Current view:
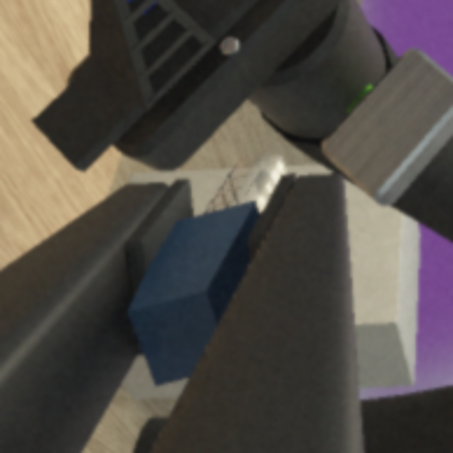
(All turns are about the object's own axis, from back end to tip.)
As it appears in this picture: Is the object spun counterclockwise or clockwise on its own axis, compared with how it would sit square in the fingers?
Counterclockwise
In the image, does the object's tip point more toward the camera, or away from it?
Away
